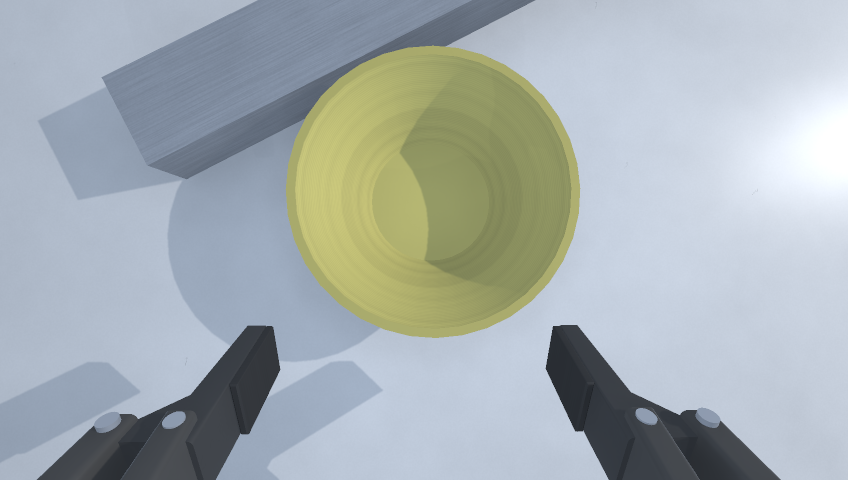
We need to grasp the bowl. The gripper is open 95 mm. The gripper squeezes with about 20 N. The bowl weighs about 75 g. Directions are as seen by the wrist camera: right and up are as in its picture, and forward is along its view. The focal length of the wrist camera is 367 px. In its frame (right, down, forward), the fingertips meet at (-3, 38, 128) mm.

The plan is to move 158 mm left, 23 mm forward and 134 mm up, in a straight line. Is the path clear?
No.

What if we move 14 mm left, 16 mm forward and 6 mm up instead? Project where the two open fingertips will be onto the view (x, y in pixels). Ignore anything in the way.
(259, 321) and (500, 321)
